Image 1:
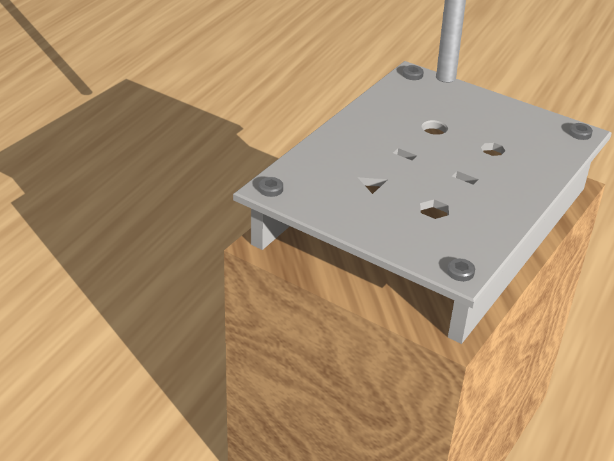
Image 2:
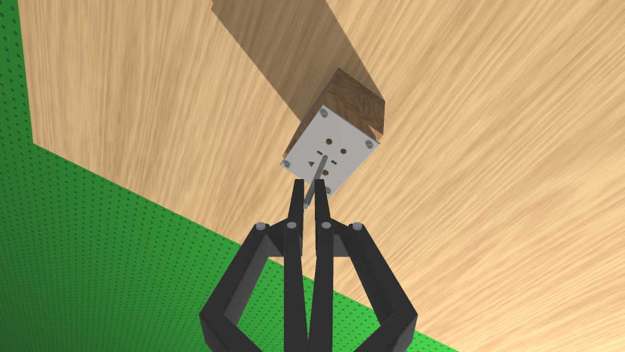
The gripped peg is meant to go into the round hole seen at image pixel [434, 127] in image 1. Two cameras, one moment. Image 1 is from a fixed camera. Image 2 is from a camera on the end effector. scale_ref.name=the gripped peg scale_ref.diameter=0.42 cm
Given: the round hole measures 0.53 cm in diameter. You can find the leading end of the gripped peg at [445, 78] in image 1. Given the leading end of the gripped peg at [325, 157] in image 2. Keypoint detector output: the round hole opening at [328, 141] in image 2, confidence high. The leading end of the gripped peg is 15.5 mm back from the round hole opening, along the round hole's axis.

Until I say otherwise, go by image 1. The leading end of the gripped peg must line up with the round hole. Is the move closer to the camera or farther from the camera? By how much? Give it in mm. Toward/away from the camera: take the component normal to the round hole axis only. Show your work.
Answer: Image 1: leading end at [445, 78], round hole at [434, 127]
Image 2: leading end at [325, 157], round hole at [328, 141]
Let g be the gap along the axis, d the offset away from image 1's camera, and s the offset to the right in image 1
s ≈ 0.9 mm
In image 1 it looks 10.4 mm out along the axis: 0.85 g + 0.53 d = 10.4
In image 2 it looks 12.3 mm out along the axis: 0.5 g - 0.86 d - 0.1 s = 12.3
Solving: g = 15.6 mm, d = -5.4 mm
Answer: farther, 5.4 mm

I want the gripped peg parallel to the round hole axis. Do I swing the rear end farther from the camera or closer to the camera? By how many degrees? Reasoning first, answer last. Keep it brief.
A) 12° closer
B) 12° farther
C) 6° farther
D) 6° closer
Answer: If it were straight, the gripped peg would be seen about 61° from end-on
It's seen about 67° from end-on
Its rear end leans 67 - 61 = 6° farther from the camera, so its leading end points closer to the camera
Answer: D

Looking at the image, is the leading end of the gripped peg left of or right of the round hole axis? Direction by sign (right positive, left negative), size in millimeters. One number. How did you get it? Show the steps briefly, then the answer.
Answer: Leading end at [445, 78], round hole at [434, 127]
Gap along the axis ≈ 15.5 mm
Pushed straight in, it lands at [436, 140]
Its miss has a component of 4.0 px right
Scale that way ≈ 4.51 px/mm
Offset = 4.0 / 4.51 = 0.9 mm
Answer: 0.9

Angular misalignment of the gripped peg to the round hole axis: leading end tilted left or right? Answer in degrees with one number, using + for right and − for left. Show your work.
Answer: Leading end at [445, 78]
10 mm back along its center line: [451, 33]
If it were straight, that would be at [452, 35]
The difference has a component of 1.0 px left
At about 4.91 px/mm, that's 1.0 / 4.91 = 0.2 mm
Its rear end leans asin(0.2 / 10) = 1° that way, so its leading end points right
Answer: 1
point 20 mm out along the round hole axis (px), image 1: [446, 47]
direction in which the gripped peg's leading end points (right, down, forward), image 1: [-0.04, 0.85, 0.53]
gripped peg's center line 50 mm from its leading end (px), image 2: [312, 189]
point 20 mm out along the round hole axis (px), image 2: [324, 154]
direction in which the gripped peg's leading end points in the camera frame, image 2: [0.21, -0.46, 0.86]
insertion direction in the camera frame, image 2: [0.21, -0.56, 0.81]
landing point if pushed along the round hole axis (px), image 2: [328, 147]
